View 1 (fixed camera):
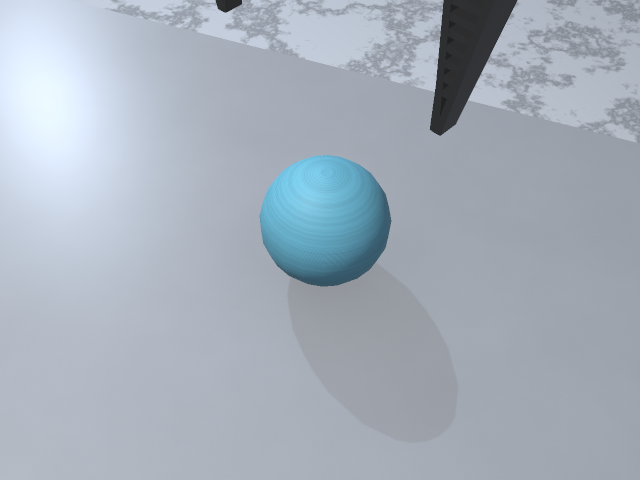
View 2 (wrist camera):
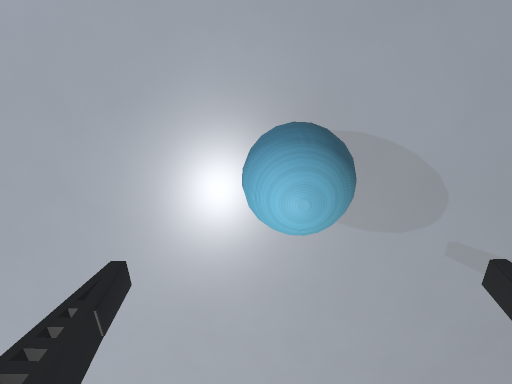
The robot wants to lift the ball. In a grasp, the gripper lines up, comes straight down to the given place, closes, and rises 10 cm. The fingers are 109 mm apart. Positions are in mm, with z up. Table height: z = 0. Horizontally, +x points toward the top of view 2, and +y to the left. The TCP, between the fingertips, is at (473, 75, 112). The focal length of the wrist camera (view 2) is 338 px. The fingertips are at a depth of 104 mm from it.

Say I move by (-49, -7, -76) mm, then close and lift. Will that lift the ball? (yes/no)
no

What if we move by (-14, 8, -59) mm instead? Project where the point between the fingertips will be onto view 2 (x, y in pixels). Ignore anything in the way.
(274, 215)

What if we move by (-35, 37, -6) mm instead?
(196, 334)

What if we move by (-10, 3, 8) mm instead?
(292, 316)

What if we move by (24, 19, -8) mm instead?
(241, 190)

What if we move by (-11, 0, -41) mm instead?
(292, 230)

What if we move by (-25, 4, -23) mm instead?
(285, 285)
